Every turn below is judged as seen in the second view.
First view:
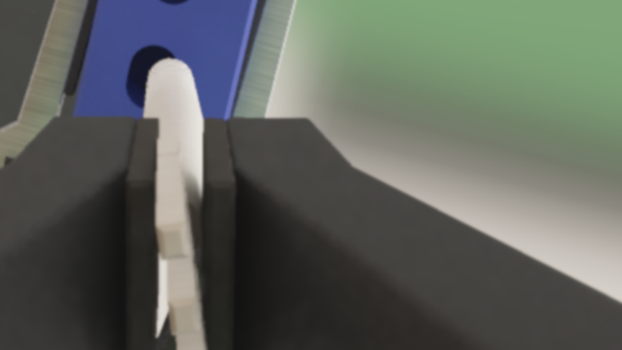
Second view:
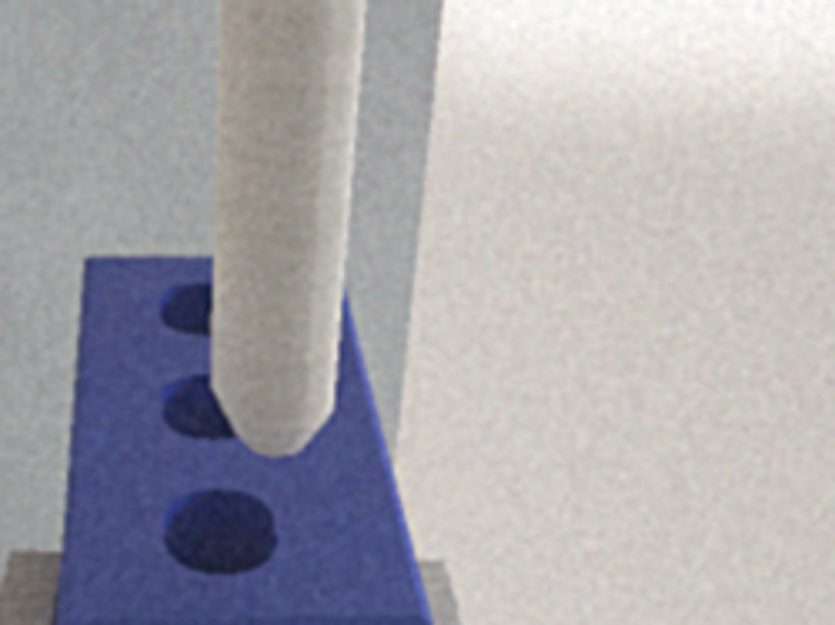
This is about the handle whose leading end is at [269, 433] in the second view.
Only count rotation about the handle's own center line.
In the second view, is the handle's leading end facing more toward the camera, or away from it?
Away
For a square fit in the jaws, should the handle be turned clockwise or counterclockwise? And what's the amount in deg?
8° clockwise
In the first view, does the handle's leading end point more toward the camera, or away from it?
Away
